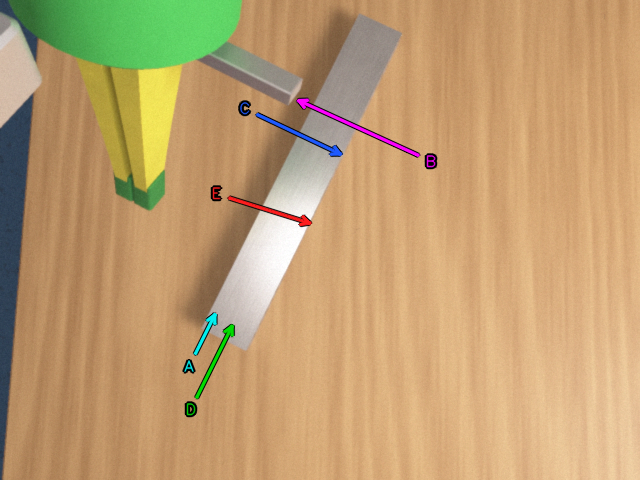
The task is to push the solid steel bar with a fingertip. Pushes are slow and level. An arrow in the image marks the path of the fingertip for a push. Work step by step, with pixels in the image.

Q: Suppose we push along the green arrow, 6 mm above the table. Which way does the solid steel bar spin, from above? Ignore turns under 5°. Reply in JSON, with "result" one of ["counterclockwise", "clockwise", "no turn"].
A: Center of mass: [304, 179]
Path: [196, 397] to [232, 326]
The line of the push goes through the center of mass.
That leaves almost no lever to turn it.
Answer: {"result": "no turn"}
